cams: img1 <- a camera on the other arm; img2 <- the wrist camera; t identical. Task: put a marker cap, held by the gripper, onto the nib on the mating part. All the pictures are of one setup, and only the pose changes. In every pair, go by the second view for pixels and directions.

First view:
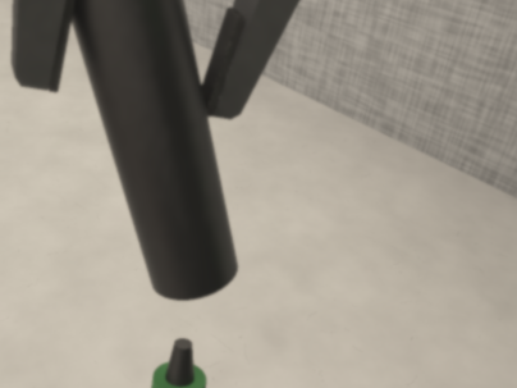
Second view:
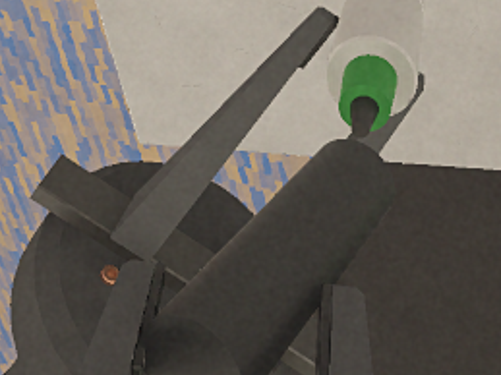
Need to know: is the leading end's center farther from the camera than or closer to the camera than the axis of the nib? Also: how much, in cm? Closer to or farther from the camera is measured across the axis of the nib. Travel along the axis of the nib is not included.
Farther, 0.05 cm
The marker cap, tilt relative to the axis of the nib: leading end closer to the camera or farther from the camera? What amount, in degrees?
Farther, 1°
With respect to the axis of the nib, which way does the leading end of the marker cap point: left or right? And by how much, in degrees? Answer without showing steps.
Right, 18°
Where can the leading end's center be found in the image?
(354, 179)
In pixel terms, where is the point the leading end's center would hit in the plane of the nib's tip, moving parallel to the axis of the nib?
(362, 133)

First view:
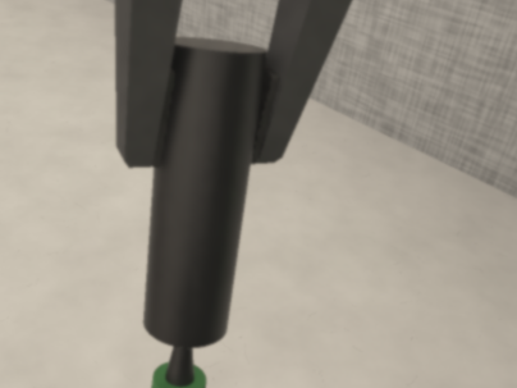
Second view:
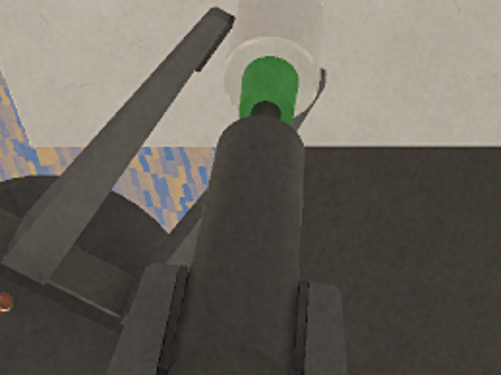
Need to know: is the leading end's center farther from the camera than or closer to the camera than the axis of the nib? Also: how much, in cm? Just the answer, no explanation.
0.00 cm
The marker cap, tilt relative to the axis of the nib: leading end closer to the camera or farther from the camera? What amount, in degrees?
0°
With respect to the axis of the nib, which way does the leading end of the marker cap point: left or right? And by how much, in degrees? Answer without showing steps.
0°
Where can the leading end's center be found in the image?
(260, 152)
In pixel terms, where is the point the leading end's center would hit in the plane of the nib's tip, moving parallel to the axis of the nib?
(262, 138)

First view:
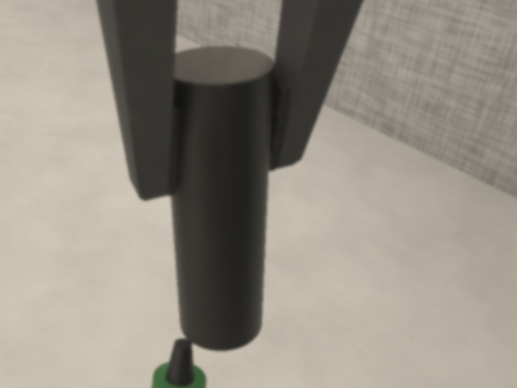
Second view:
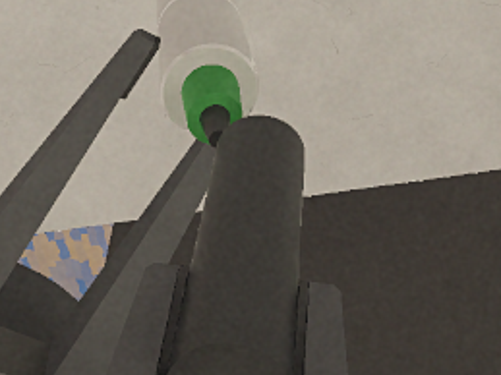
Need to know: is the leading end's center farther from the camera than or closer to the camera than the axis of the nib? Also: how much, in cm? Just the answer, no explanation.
Farther, 0.22 cm
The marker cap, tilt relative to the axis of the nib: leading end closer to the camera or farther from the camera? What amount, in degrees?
Closer, 4°
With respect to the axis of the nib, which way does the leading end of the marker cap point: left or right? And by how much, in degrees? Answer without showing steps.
Right, 13°
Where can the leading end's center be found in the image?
(260, 152)
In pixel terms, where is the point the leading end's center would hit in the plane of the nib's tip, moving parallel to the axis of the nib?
(258, 141)

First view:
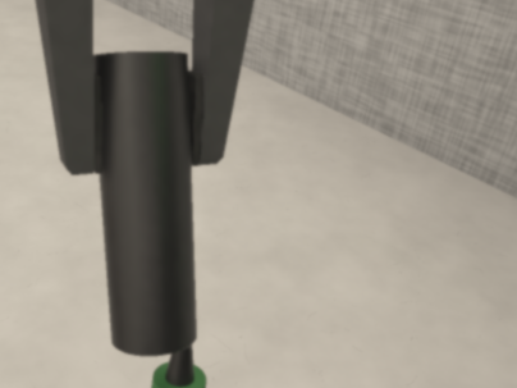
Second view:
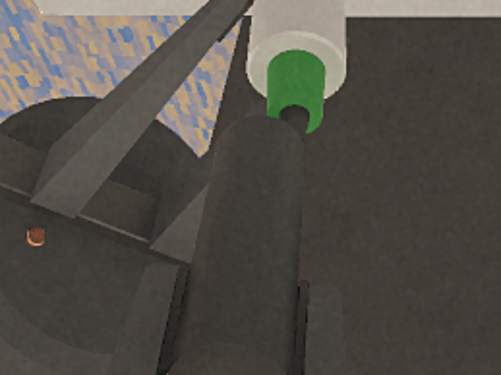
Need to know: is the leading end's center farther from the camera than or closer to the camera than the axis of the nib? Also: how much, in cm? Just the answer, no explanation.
Closer, 0.07 cm
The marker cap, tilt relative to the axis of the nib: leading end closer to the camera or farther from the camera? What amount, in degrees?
Farther, 13°
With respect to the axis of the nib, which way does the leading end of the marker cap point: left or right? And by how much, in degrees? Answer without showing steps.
Right, 2°
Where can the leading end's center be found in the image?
(260, 152)
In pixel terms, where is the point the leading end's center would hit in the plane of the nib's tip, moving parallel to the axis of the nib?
(261, 144)

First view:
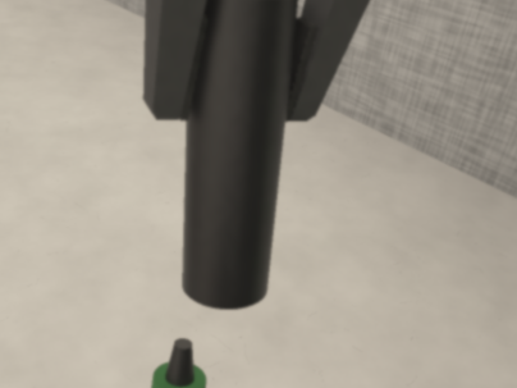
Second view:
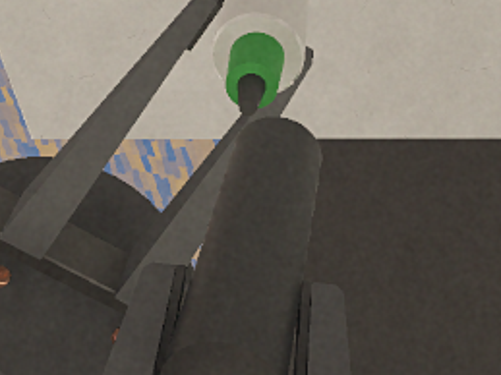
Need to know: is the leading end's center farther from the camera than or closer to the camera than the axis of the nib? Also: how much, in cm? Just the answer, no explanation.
Farther, 0.08 cm
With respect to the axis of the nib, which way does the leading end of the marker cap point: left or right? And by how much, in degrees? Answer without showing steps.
Right, 4°
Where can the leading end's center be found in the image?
(277, 153)
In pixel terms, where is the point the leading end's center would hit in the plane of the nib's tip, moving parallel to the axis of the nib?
(282, 116)

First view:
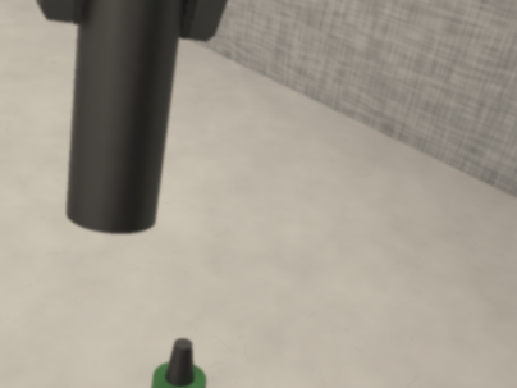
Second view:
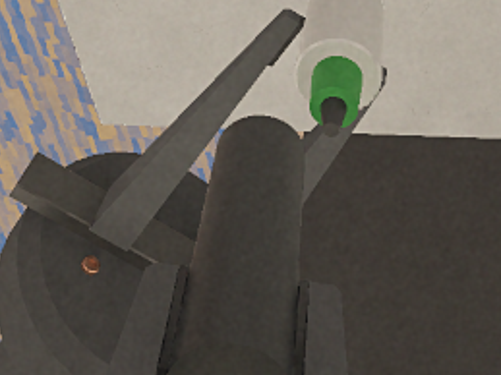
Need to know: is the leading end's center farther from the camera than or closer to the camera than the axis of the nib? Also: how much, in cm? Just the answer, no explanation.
Closer, 0.82 cm
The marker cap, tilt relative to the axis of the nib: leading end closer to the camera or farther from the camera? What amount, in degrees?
Farther, 2°
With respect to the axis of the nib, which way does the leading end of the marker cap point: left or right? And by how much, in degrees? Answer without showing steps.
Left, 4°
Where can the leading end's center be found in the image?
(260, 152)
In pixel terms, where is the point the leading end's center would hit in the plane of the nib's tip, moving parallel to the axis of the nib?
(277, 83)
